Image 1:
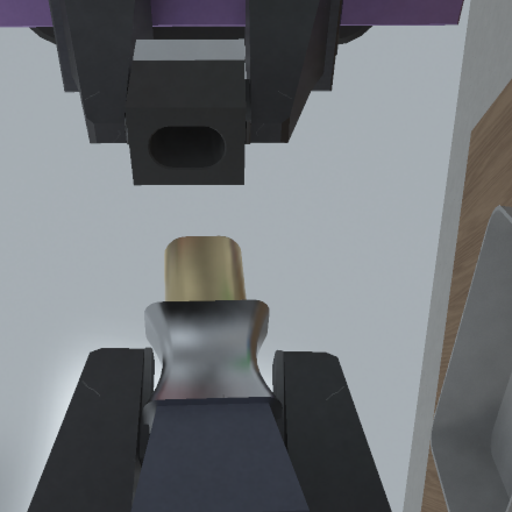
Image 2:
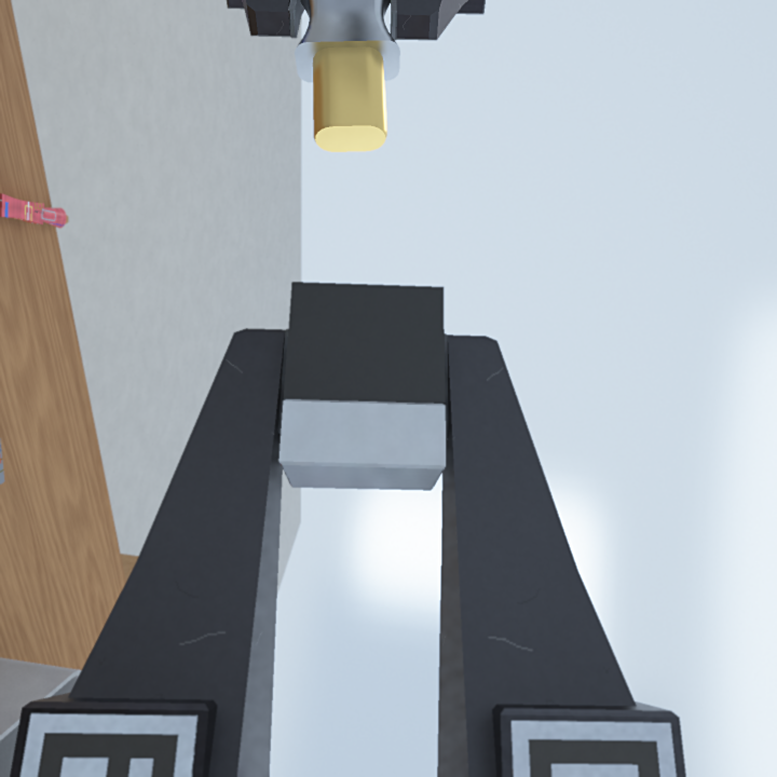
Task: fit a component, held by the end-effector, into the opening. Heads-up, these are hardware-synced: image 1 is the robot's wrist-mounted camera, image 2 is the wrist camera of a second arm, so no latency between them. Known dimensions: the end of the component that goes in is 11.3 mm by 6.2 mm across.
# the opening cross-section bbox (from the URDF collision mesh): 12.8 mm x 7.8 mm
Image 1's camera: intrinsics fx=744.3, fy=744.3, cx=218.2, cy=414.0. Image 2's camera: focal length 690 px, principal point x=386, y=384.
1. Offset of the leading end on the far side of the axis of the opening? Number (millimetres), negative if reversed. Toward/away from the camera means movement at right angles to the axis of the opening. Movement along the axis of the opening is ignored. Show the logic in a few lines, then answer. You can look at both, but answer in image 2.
Image 2: leading end at x=350, y=139, opening at x=367, y=308
Image 1: leading end at x=202, y=252, opening at x=187, y=148
Let g be the gap along the axis, d the offset away from image 2's camera, and s the offset to the right in image 2
s ≈ -3.3 mm
In image 2 it looks 25.5 mm out along the axis: 0.9 g - 0.43 d - 0.01 s = 25.5
In image 1 it looks 14.1 mm out along the axis: 0.53 g + 0.84 d + 0.1 s = 14.1
Solving: g = 28.0 mm, d = -0.5 mm
Answer: -0.5
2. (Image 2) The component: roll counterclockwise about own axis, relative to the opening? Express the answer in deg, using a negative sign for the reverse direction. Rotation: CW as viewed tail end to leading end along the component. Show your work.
Across its leading end, its midline runs from x=315, y=140 to x=385, y=138
Matched to the opening, that would run from x=315, y=139 to x=385, y=138
So it's rolled about 1° clockwise
Answer: -1
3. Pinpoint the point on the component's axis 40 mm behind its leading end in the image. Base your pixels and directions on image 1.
x=216, y=481
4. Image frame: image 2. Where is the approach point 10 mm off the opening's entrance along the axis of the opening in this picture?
x=369, y=245
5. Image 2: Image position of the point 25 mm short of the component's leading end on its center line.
x=346, y=13
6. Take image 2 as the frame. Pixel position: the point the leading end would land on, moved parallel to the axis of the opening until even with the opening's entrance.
x=343, y=306
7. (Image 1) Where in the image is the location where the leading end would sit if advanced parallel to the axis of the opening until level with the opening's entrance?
x=206, y=145
